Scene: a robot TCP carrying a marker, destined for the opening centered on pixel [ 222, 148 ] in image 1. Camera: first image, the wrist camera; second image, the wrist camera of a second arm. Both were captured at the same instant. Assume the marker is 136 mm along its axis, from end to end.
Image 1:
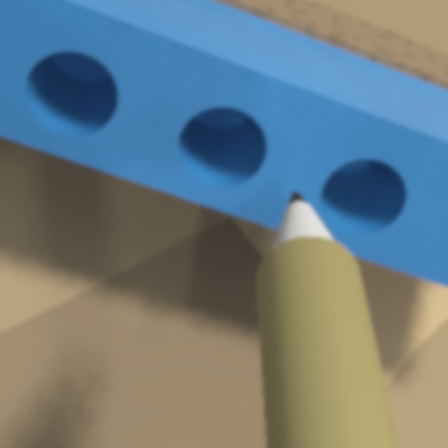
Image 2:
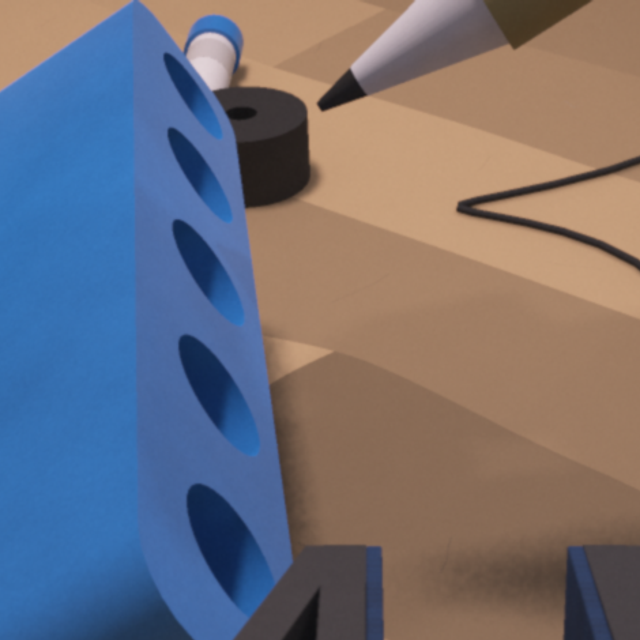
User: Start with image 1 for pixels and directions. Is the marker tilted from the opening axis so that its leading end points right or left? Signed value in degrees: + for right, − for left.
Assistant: 0
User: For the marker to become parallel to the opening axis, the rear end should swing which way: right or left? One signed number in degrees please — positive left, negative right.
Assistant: 0
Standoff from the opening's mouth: 28 mm
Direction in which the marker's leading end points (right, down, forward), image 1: [-0.03, -0.50, 0.87]
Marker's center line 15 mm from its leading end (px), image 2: [397, 56]
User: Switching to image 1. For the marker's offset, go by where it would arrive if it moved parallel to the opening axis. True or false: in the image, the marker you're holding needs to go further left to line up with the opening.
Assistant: True
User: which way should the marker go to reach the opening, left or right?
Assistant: left
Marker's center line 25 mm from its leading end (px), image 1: [305, 261]
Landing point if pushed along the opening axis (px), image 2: [176, 199]
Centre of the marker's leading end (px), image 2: [319, 107]
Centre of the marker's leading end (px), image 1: [296, 195]
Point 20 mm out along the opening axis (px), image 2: [311, 207]
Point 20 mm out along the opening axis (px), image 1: [222, 189]
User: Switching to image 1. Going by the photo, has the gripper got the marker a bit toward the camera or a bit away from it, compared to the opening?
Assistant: A bit toward the camera, 2 mm.
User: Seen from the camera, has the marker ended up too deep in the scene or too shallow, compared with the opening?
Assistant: Too shallow
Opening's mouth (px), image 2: [209, 272]
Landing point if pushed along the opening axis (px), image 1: [287, 134]
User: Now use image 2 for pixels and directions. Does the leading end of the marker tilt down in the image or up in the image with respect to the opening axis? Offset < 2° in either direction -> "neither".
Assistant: neither
